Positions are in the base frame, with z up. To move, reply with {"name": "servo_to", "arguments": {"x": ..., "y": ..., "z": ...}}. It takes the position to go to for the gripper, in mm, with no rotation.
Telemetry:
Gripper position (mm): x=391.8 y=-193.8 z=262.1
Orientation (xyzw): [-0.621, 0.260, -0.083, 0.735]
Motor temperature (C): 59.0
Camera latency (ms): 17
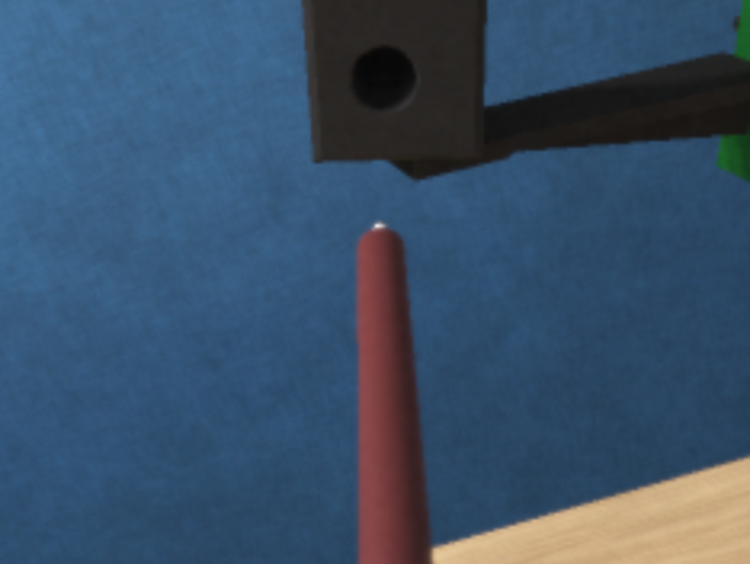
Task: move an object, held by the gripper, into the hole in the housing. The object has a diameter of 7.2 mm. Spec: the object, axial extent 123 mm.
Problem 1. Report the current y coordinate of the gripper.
-193.8 mm
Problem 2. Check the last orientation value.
[-0.621, 0.260, -0.083, 0.735]
